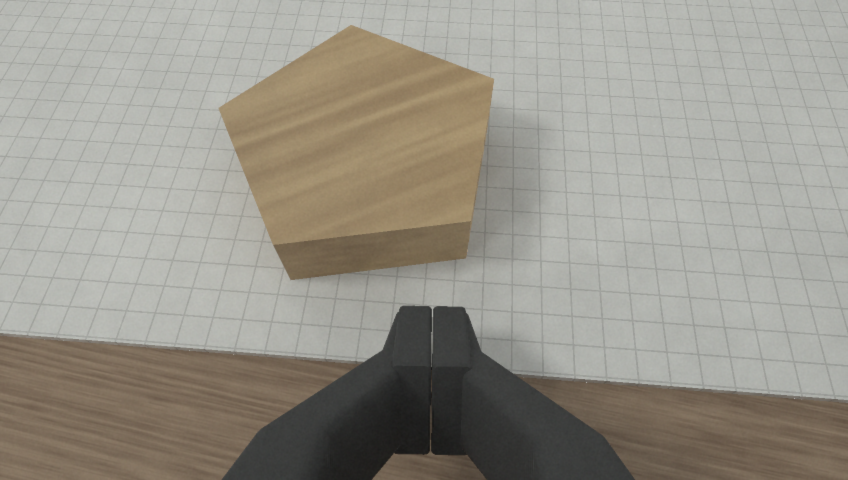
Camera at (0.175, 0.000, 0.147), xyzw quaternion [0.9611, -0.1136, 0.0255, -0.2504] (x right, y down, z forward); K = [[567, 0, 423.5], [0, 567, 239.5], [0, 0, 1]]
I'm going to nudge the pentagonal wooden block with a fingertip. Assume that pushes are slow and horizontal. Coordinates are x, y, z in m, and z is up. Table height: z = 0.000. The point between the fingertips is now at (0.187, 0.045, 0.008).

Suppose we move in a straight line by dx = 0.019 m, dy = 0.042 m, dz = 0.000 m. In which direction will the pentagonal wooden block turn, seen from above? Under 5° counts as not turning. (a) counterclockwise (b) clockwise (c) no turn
a

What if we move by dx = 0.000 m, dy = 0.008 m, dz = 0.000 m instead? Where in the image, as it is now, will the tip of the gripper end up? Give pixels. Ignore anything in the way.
(425, 318)
